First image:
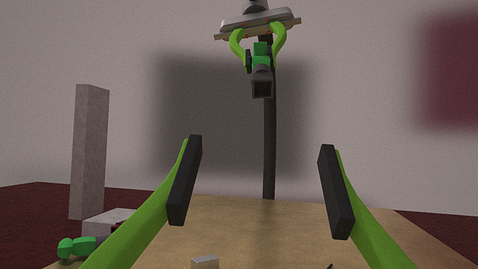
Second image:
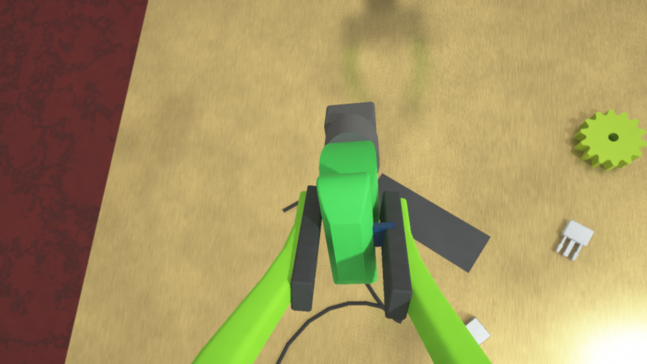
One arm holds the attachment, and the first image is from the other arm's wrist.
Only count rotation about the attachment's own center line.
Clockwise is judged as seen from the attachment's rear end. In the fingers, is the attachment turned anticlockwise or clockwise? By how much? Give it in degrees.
10 degrees anticlockwise
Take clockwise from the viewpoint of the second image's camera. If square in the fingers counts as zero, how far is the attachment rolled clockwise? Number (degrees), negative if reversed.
-10
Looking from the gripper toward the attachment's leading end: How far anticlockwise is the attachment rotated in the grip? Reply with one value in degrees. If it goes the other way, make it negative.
10
